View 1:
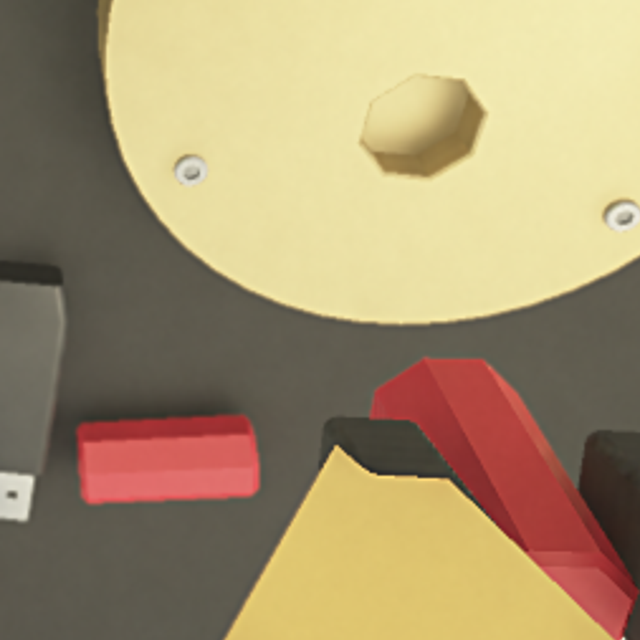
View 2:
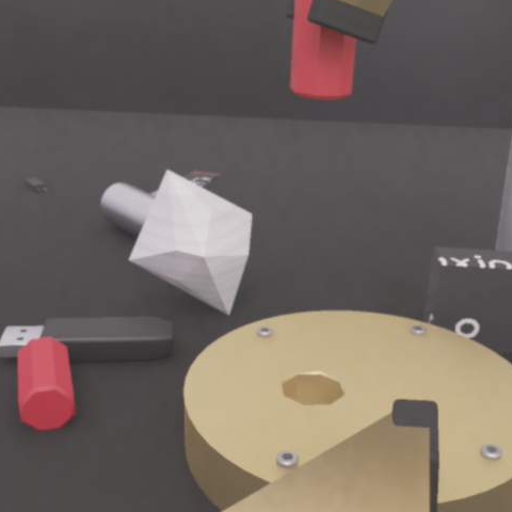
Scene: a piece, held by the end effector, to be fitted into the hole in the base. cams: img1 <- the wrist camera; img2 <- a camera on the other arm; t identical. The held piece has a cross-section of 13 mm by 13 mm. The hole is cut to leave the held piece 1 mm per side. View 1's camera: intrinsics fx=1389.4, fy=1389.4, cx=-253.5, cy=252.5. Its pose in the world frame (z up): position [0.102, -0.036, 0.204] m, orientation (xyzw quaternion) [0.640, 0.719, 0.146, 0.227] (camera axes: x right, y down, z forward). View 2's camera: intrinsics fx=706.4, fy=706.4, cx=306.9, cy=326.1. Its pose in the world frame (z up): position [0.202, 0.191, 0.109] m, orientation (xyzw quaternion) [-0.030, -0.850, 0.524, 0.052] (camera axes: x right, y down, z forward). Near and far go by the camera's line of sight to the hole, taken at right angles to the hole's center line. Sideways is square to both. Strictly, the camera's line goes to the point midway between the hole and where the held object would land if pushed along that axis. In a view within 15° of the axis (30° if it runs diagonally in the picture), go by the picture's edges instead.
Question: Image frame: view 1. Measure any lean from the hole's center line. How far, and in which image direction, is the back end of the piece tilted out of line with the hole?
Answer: 2° to the right
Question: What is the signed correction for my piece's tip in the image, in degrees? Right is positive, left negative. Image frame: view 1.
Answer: 2°
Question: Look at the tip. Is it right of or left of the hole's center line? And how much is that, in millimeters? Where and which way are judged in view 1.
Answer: Left, 13.3 mm
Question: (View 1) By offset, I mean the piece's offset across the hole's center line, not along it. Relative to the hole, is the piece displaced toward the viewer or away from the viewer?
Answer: Toward the viewer
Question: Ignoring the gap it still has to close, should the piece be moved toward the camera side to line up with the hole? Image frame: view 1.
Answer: No
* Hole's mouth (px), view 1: (422, 128)
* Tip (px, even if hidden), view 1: (437, 408)
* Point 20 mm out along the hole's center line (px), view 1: (465, 195)
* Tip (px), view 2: (320, 94)
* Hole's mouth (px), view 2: (312, 387)
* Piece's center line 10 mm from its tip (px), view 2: (323, 47)
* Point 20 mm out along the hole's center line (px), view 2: (317, 316)
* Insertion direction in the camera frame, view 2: [-0.06, 0.89, 0.45]
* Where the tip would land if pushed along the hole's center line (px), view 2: (303, 355)
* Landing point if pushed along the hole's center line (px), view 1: (298, 117)
